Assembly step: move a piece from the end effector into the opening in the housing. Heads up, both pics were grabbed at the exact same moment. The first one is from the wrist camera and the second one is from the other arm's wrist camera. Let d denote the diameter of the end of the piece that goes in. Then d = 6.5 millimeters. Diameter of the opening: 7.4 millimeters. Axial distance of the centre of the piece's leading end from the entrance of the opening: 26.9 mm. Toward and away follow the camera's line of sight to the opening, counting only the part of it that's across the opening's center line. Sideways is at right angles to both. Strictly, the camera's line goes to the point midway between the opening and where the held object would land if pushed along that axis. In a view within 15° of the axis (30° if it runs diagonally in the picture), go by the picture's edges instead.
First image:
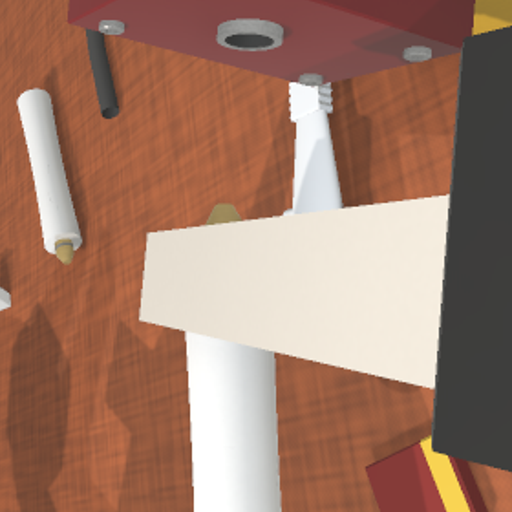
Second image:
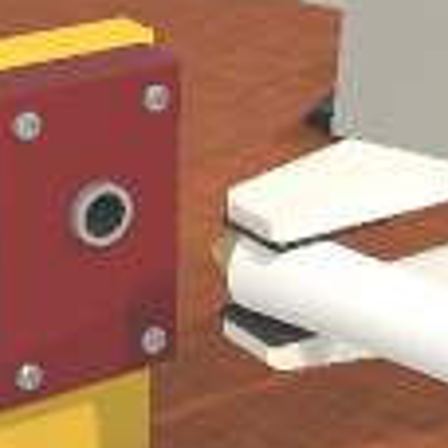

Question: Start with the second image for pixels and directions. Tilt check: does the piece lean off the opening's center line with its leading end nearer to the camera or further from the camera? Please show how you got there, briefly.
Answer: If it were straight, the piece would be seen about 43° from end-on
It's seen about 53° from end-on
Its tail end leans 53 - 43 = 10° further from the camera, so its leading end points nearer to the camera
Answer: Nearer
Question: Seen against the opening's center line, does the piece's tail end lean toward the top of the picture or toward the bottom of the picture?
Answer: Up
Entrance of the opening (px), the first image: x=249, y=41
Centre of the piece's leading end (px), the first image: x=223, y=206
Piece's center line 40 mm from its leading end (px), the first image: x=235, y=481
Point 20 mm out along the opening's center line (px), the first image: x=237, y=166
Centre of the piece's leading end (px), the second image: x=217, y=247
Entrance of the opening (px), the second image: x=104, y=215
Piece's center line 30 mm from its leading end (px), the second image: x=382, y=309
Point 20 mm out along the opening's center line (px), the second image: x=176, y=259
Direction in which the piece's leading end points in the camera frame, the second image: [-0.72, -0.18, 0.67]
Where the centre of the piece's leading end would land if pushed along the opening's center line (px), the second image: x=118, y=189
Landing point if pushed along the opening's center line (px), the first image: x=239, y=32
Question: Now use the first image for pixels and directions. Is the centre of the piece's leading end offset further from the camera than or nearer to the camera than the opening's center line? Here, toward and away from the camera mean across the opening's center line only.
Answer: Nearer
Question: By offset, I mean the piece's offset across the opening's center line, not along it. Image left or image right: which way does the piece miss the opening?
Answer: Image left
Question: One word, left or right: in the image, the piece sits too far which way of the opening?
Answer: left
